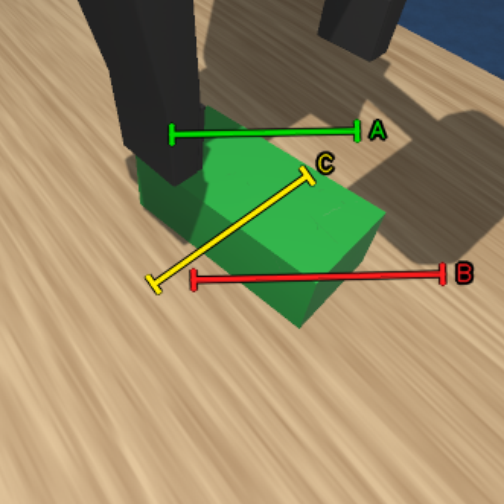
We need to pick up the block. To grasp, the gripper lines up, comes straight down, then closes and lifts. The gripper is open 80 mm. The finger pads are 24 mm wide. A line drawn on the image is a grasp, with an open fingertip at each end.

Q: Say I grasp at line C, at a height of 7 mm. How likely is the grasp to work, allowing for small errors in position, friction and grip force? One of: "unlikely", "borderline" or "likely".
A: likely
